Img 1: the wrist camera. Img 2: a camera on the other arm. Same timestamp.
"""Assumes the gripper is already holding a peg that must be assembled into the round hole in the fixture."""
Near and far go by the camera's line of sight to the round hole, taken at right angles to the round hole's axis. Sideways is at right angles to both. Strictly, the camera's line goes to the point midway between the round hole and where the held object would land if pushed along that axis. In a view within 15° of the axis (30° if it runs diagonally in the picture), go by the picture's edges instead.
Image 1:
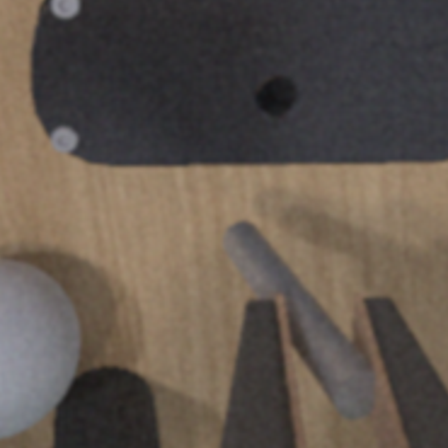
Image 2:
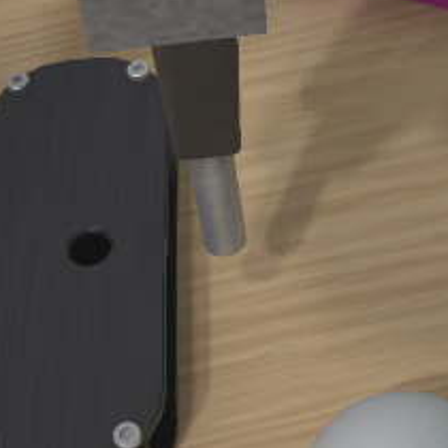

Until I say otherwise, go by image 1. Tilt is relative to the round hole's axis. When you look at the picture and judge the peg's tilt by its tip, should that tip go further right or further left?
The tip should go further right.
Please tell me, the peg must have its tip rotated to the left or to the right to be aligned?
To the right.
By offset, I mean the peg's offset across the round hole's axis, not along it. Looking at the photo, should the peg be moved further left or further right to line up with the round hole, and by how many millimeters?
Further right, 16.2 mm
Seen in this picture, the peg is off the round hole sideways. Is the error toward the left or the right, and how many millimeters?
Toward the left, 16.2 mm
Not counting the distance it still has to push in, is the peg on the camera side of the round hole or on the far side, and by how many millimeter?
On the far side, 17.1 mm.
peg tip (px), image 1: (240, 239)
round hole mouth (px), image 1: (277, 97)
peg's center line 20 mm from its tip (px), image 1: (288, 300)
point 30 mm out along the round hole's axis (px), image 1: (328, 170)
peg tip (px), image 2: (225, 241)
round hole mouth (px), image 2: (89, 246)
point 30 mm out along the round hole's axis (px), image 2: (52, 123)
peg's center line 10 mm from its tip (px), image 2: (217, 193)
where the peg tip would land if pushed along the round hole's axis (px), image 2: (229, 265)
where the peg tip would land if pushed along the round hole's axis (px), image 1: (234, 220)
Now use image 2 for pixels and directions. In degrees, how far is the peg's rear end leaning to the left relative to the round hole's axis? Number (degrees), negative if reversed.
0.1
